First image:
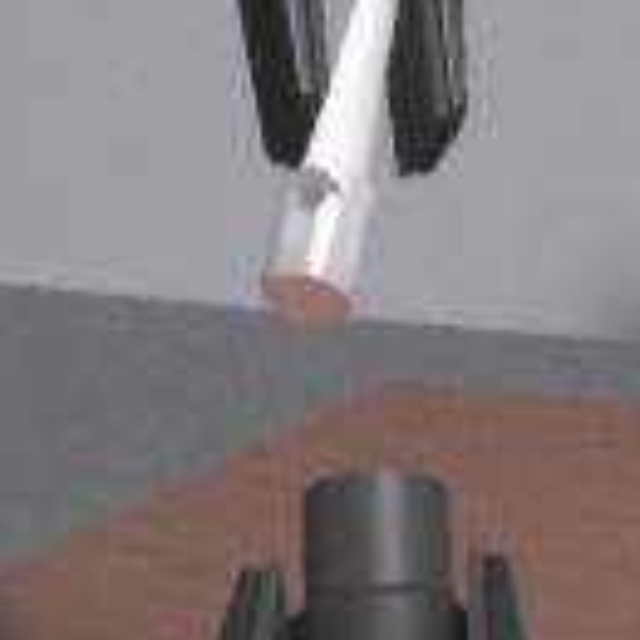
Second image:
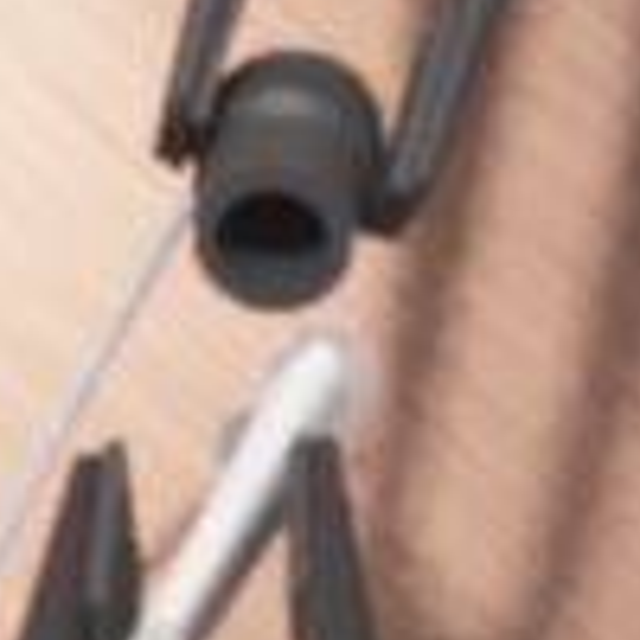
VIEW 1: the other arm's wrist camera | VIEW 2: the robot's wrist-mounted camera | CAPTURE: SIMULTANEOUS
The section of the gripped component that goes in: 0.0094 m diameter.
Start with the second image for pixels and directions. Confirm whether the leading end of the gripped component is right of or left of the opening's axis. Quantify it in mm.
6.3 mm right

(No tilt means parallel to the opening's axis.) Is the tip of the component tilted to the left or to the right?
The tip is tilted to the right.

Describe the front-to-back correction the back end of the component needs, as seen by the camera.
Leaning toward the camera

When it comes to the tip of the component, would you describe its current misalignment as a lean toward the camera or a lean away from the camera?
Toward
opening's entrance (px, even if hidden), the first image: (375, 496)
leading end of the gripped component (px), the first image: (305, 299)
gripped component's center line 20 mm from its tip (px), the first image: (345, 136)
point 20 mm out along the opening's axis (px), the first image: (369, 306)
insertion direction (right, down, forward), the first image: [0.07, 0.86, -0.50]
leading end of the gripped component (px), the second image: (329, 374)
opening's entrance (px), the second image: (272, 242)
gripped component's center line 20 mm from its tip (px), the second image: (246, 514)
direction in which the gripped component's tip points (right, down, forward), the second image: [0.28, -0.34, 0.90]
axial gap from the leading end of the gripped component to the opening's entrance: 20.5 mm
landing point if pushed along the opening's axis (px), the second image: (346, 252)
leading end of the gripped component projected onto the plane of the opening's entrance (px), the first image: (309, 495)

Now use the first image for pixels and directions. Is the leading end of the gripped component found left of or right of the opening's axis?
left

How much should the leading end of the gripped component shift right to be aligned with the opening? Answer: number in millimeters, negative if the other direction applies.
6.2
